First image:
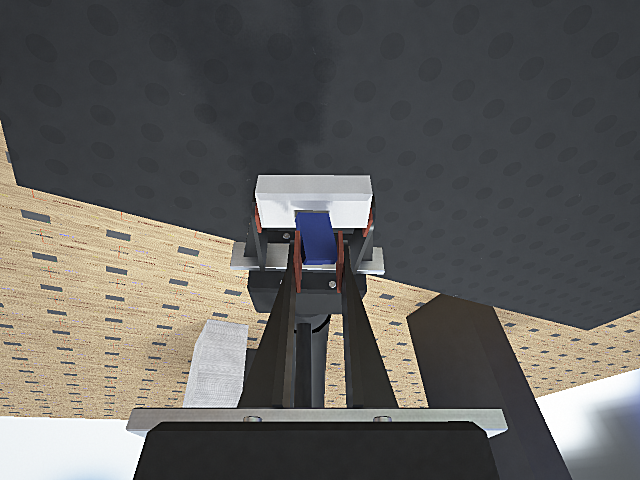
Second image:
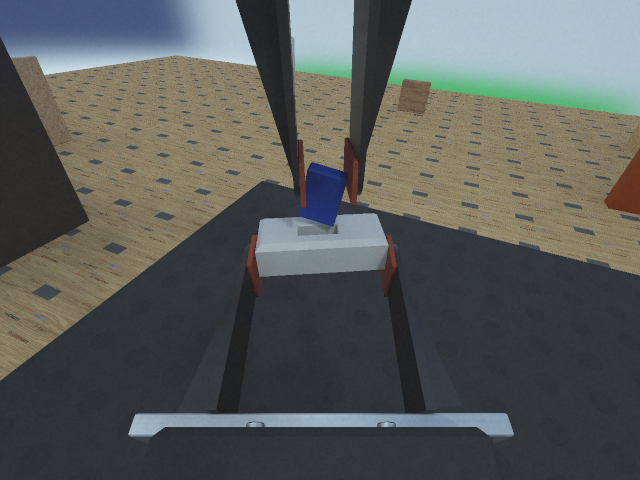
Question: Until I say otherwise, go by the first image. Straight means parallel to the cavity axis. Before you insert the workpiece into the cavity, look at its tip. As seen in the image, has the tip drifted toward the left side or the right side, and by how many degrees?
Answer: The left side, 11 degrees
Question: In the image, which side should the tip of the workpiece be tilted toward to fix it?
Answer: Right
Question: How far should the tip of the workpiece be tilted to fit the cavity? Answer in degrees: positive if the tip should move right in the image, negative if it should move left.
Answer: +11°
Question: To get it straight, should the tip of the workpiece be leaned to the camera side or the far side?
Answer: Lean it 10° to the far side.
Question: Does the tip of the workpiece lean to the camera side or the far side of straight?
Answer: It leans to the camera side, by 10°.
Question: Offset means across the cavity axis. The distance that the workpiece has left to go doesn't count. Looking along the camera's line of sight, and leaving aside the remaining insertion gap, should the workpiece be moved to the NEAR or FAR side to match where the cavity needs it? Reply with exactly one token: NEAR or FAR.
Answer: FAR
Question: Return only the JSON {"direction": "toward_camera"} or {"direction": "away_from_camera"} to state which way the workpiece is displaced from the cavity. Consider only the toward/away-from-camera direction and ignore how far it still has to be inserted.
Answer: {"direction": "toward_camera"}
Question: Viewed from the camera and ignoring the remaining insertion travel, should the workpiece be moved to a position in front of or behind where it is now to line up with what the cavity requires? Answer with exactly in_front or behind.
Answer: behind
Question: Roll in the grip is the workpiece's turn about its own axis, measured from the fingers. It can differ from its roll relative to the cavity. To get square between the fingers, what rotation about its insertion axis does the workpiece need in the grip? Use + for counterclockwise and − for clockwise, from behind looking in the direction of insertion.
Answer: 18°
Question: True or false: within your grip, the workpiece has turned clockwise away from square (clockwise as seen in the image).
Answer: True
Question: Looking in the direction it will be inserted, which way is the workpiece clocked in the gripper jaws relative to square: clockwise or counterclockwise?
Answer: Clockwise
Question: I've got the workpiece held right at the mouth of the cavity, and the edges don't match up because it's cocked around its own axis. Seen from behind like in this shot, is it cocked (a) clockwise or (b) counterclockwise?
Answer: a
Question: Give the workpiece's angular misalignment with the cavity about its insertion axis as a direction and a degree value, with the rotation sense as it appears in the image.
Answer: clockwise 17 deg
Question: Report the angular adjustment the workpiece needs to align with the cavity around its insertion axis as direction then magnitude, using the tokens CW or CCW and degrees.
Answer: CCW 17
